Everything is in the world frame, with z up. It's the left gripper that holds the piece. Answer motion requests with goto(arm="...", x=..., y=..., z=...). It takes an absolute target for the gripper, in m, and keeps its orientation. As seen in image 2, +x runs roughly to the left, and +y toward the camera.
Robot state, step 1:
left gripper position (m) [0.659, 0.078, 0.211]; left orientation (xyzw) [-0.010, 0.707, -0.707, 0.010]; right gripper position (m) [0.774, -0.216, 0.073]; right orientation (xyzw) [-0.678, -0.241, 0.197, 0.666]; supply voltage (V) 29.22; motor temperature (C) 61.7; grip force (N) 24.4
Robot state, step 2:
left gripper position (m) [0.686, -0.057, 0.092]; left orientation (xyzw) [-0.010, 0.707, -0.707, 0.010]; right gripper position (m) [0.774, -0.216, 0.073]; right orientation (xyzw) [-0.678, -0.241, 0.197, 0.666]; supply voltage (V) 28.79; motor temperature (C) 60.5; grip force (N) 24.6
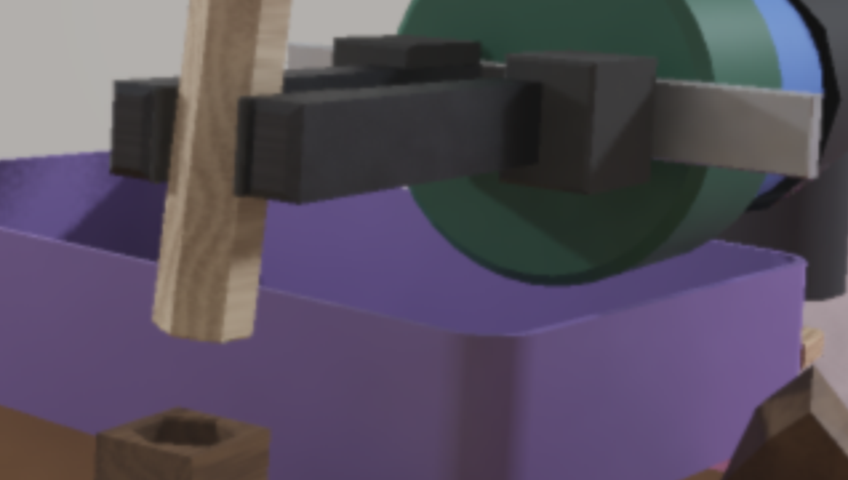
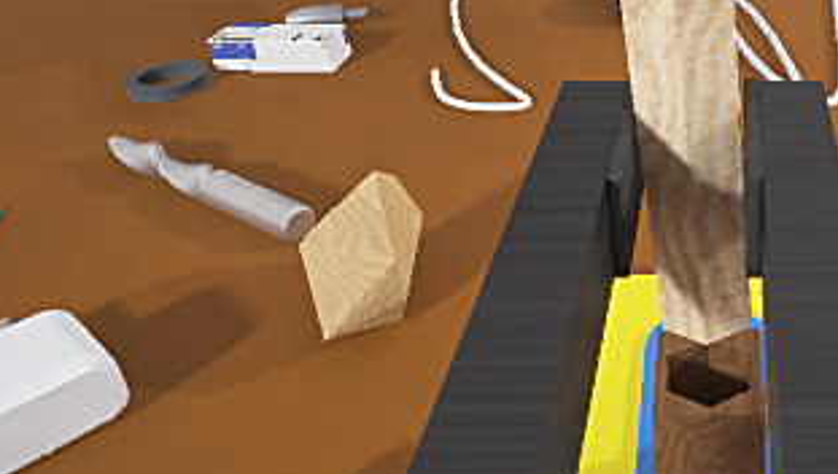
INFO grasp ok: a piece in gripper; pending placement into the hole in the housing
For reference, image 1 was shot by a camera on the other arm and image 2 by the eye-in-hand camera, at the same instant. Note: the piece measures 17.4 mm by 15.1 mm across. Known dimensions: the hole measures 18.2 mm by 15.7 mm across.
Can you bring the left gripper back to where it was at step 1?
goto(arm="left", x=0.659, y=0.078, z=0.211)

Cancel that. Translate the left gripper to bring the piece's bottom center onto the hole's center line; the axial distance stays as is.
goto(arm="left", x=0.686, y=-0.061, z=0.092)

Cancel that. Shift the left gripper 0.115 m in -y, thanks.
goto(arm="left", x=0.686, y=-0.172, z=0.092)
